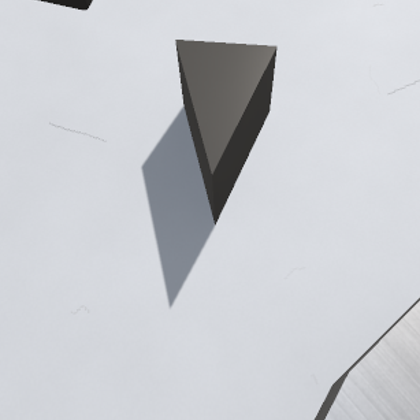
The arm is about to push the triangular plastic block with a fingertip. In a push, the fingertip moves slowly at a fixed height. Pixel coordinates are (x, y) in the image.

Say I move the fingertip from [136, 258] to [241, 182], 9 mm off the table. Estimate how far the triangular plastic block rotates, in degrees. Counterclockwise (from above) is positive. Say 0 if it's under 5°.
62
